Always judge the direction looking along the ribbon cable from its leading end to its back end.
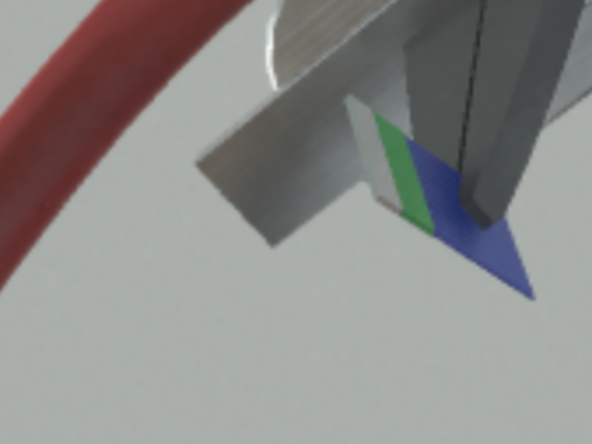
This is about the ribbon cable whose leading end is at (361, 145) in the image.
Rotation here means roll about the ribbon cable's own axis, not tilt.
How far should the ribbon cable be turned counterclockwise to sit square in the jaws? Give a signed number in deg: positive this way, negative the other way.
+3
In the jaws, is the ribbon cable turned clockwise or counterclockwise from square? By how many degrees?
3° clockwise
